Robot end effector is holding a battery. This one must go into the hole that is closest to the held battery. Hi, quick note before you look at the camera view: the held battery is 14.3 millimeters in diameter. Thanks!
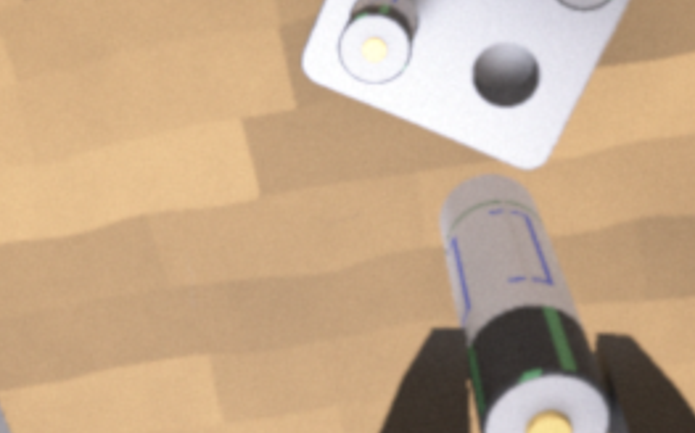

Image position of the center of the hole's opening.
(505, 75)

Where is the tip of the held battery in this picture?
(488, 217)

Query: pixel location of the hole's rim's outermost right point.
(540, 76)

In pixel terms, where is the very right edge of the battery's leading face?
(536, 217)

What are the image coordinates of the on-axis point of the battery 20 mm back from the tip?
(507, 285)

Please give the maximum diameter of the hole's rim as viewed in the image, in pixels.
70

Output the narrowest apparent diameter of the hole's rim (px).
66

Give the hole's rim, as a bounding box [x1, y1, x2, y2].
[471, 41, 540, 108]

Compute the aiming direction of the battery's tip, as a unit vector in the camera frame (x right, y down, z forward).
[-0.04, -0.60, 0.80]

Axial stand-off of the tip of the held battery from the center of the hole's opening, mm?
Hard to tell from nearly end-on: about 67 to 91 mm. A side view would help.

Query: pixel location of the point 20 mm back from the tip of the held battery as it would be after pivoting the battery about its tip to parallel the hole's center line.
(495, 272)

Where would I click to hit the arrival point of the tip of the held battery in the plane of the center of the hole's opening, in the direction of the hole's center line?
(471, 88)

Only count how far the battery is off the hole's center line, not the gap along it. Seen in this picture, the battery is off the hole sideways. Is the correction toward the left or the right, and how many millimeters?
Toward the right, 7.7 mm

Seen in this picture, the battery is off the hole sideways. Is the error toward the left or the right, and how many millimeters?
Toward the left, 7.7 mm

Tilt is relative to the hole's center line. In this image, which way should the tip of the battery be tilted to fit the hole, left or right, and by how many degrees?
Right, 5 degrees

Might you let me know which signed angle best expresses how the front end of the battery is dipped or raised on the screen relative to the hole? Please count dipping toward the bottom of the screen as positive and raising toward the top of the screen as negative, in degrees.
-5°

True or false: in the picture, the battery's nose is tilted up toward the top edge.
True

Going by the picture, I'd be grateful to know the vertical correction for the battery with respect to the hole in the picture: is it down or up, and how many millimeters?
Up, 3.2 mm
